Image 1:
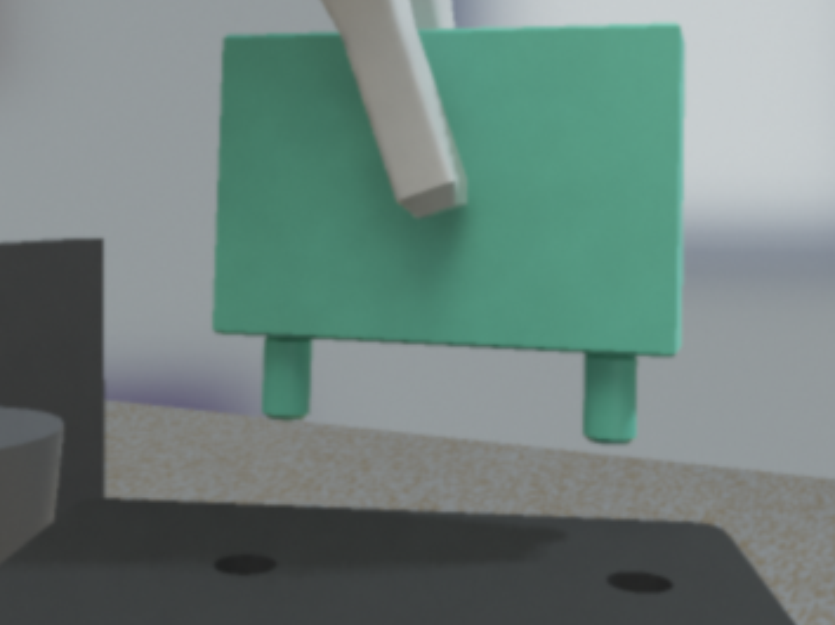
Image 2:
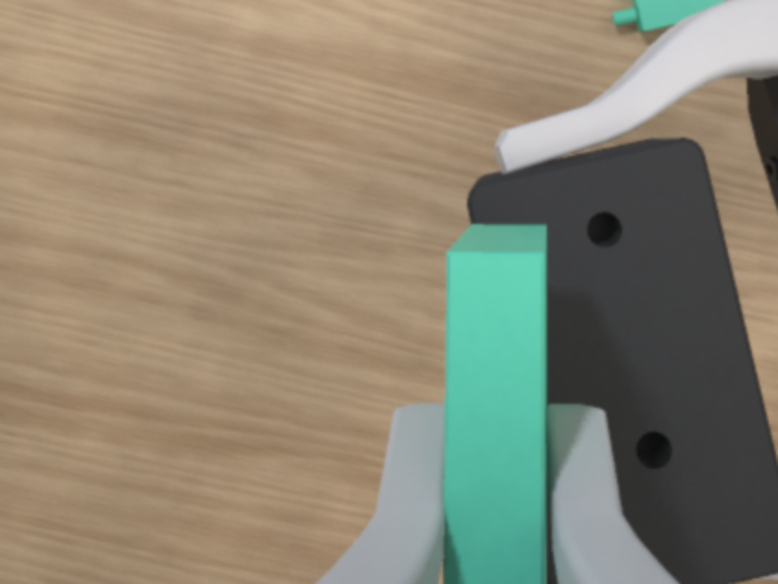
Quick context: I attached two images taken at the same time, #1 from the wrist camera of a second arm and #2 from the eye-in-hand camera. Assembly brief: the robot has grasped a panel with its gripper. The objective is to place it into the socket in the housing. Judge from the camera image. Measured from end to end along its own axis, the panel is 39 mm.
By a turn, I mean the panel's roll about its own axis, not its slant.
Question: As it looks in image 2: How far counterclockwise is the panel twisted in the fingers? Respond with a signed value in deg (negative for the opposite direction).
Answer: 0

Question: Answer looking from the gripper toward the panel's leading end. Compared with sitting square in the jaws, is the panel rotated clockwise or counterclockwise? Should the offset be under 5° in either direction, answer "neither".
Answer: neither
